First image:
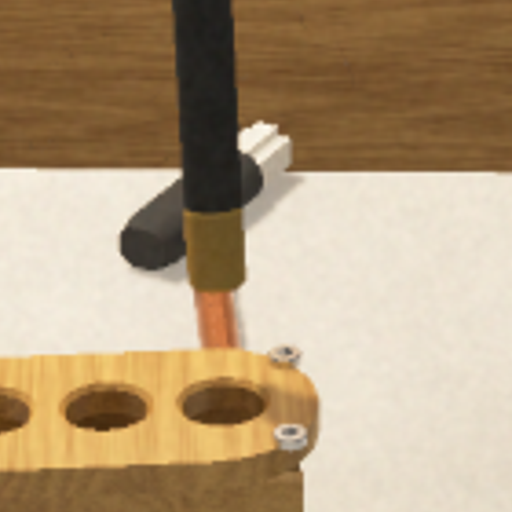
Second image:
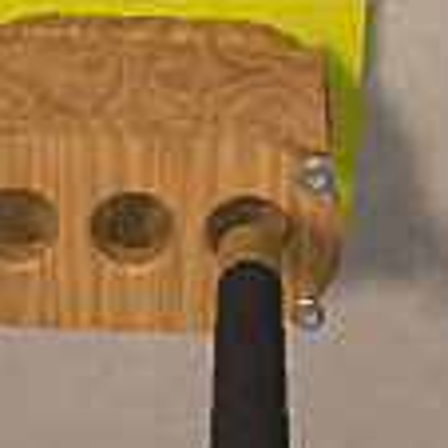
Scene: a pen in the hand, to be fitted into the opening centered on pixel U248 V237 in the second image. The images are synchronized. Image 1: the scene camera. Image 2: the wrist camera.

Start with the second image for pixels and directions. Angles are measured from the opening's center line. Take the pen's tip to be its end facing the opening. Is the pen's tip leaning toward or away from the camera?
It's leaning away from the camera.
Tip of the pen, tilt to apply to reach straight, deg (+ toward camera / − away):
14°
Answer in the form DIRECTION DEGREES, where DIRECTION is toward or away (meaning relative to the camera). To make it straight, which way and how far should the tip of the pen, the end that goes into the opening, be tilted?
toward 14
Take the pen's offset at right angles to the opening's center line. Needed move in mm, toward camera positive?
-9.7 mm
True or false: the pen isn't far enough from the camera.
True
